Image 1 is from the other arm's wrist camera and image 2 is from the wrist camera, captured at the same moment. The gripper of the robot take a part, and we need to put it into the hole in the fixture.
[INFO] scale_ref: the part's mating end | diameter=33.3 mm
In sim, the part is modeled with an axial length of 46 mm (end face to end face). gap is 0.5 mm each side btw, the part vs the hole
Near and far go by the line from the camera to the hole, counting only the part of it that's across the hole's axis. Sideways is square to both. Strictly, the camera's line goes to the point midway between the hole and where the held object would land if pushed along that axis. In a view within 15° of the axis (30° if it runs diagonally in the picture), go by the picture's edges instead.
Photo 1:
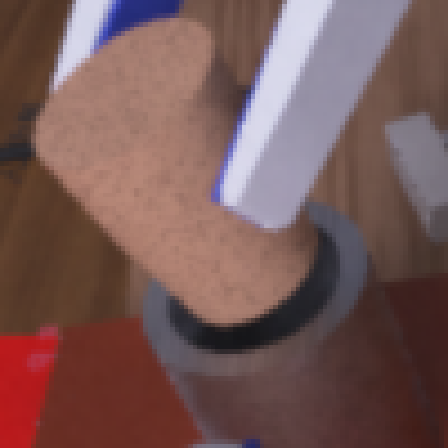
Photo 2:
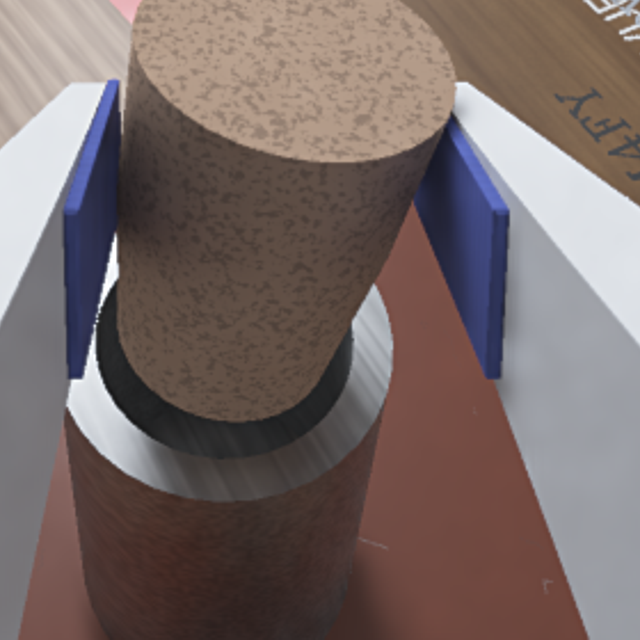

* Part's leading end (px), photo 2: [224, 325]
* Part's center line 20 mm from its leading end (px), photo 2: [251, 216]
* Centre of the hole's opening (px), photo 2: [224, 332]

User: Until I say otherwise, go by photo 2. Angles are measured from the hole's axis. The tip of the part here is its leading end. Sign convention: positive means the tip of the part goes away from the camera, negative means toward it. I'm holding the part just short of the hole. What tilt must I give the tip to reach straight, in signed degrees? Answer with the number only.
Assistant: 6

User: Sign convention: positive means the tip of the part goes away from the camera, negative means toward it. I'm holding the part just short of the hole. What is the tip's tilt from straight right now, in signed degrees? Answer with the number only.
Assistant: -6

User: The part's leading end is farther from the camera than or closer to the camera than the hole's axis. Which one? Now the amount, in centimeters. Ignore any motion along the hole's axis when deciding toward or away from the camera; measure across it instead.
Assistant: 0.13 cm closer

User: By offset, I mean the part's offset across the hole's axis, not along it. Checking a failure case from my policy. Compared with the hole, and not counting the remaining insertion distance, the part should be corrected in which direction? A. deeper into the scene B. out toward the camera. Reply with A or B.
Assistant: A
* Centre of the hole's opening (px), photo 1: [253, 283]
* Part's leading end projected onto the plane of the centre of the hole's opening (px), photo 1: [257, 278]
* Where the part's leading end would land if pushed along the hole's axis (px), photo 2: [223, 341]
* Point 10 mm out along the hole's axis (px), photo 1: [235, 246]
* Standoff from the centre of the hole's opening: 0.37 cm
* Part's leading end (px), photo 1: [251, 264]

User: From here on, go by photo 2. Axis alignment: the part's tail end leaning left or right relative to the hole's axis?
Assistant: Right

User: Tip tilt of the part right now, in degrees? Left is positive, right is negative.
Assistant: +8°
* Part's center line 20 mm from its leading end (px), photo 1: [197, 193]
